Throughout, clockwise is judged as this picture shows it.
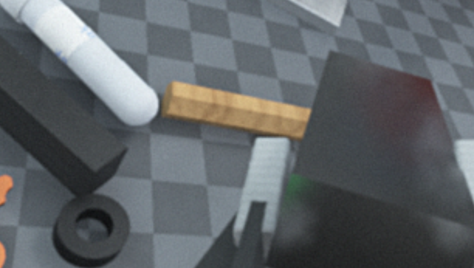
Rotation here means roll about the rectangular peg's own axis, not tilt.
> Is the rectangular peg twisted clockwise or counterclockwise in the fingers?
Clockwise
